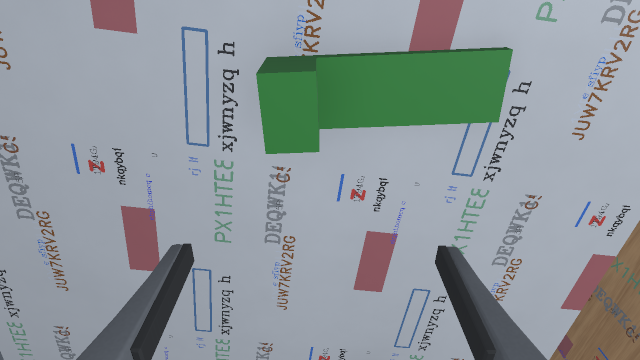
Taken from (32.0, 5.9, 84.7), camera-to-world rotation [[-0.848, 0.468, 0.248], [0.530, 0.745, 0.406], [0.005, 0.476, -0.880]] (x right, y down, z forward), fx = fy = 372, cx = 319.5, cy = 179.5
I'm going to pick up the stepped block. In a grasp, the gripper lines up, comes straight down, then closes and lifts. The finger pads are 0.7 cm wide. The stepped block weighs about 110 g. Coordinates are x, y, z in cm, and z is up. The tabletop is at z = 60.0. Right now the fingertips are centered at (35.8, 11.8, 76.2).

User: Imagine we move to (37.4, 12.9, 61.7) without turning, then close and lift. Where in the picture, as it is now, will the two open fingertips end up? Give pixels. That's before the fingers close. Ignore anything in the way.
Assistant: (251, 130) and (359, 131)

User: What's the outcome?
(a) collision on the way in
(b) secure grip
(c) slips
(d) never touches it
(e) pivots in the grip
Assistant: b

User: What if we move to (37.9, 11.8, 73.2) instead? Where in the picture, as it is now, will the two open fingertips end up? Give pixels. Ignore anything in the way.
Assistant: (173, 224) and (360, 225)
